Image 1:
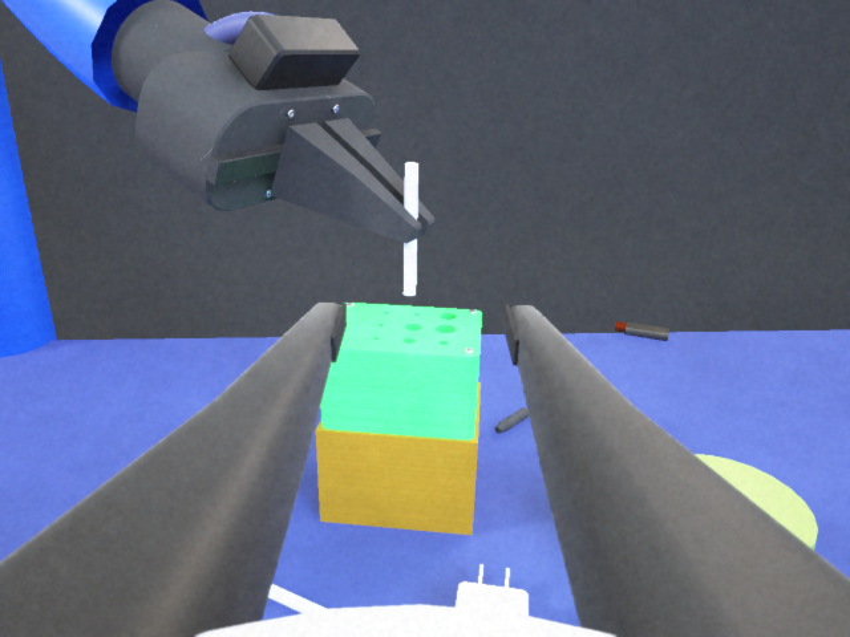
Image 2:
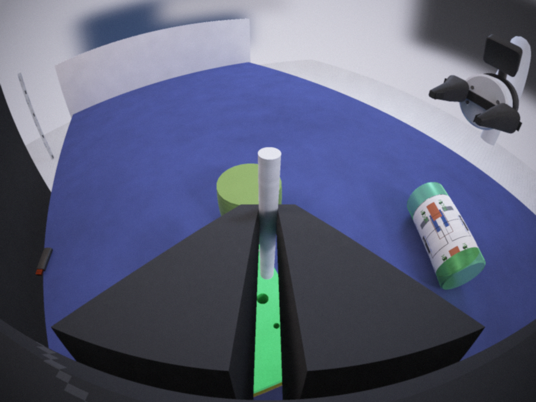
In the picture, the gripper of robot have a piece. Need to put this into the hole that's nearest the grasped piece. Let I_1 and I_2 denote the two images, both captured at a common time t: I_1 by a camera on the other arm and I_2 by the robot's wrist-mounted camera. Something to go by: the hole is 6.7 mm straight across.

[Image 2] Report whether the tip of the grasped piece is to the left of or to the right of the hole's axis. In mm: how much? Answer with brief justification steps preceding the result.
Bottom at [266, 273], hole at [262, 298]
Gap along the axis ≈ 27.1 mm
Pushed straight in, it lands at [267, 296]
Its miss has a component of 4.5 px to the right
Scale that way ≈ 1.8 px/mm
Offset = 4.5 / 1.8 = 2.5 mm
Answer: Right, 2.5 mm
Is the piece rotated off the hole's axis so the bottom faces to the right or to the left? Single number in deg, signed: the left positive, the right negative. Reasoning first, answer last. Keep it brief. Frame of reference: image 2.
Bottom at [266, 273]
50 mm back along its center line: [268, 192]
If it were straight, that would be at [266, 193]
The difference has a component of 2.4 px to the right
At about 3.29 px/mm, that's 2.4 / 3.29 = 0.7 mm
Its upper end leans asin(0.7 / 50) = 1° that way, so its bottom points to the left
Answer: 1
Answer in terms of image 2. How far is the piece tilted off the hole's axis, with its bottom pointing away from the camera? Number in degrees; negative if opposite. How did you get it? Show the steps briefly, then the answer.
Bottom at [266, 273]
50 mm back along its center line: [268, 192]
If it were straight, that would be at [266, 193]
The difference has a component of 1.1 px further from the camera
At about 2.21 px/mm, that's 1.1 / 2.21 = 0.5 mm
Its upper end leans asin(0.5 / 50) = 1° that way, so its bottom points nearer to the camera
Answer: -1
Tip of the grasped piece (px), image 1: [409, 293]
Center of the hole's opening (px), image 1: [409, 340]
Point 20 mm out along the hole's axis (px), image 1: [409, 304]
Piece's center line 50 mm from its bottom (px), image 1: [411, 194]
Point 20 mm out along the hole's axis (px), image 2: [261, 283]
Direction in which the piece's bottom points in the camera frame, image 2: [-0.01, 0.73, 0.69]
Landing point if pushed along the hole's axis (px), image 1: [408, 342]
